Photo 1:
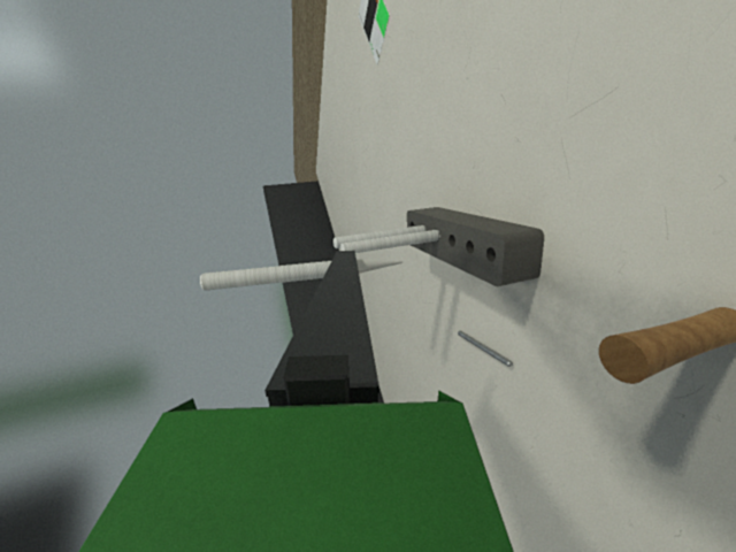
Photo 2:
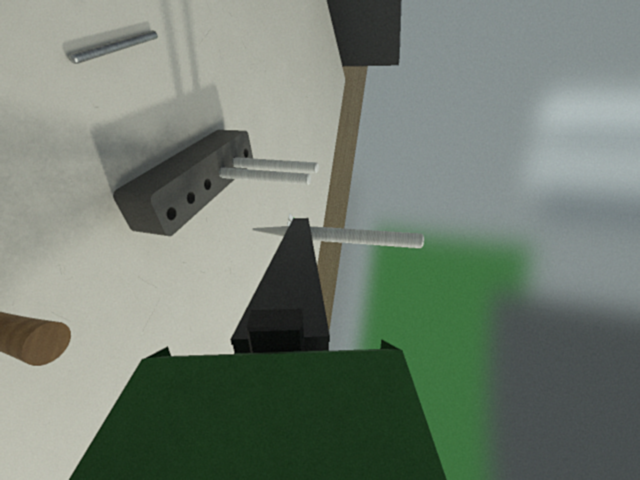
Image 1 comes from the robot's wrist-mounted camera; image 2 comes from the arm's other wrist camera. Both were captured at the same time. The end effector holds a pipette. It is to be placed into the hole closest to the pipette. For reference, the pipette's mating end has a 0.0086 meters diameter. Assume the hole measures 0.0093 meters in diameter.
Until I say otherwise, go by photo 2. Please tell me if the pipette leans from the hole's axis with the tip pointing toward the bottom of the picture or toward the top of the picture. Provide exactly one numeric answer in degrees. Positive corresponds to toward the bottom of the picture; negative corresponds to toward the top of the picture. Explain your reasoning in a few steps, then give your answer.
Tip at (252, 229)
50 mm back along its center line: (329, 234)
If it were straight, that would be at (327, 238)
The difference has a component of 4.3 px toward the top of the picture
At about 1.62 px/mm, that's 4.3 / 1.62 = 2.7 mm
Its rear end leans asin(2.7 / 50) = 3° that way, so its tip points toward the bottom of the picture
Answer: 3
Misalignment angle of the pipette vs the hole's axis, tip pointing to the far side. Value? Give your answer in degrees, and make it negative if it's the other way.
-6
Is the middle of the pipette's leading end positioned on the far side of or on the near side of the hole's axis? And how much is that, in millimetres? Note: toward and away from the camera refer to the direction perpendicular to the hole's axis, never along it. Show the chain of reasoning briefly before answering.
Photo 2: tip at (252, 229), hole at (171, 213)
Photo 1: tip at (402, 261), hole at (490, 254)
Let g be the gap along the axis, d the offset away from photo 2's camera, and s the offset downward in photo 2
s ≈ 3.7 mm
In photo 2 it looks 47.4 mm out along the axis: 0.75 g + 0.66 d - 0.01 s = 47.4
In photo 1 it looks -4.8 mm across the axis (down is positive): -0.85 d - 0.53 s = -4.8
Solving: g = 60.3 mm, d = 3.3 mm
Answer: far side, 3.3 mm
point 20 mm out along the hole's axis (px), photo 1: (463, 259)
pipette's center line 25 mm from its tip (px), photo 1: (359, 266)
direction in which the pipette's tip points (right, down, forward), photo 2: [-0.99, -0.07, 0.14]
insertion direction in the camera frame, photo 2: [-0.96, -0.12, 0.24]
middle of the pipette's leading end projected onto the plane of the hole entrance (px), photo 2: (174, 219)
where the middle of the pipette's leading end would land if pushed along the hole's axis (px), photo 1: (490, 246)
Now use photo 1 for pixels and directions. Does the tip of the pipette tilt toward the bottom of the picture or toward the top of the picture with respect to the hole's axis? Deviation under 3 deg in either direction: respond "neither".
down
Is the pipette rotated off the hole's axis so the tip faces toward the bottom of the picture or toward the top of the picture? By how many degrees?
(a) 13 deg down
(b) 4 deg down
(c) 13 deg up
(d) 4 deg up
b
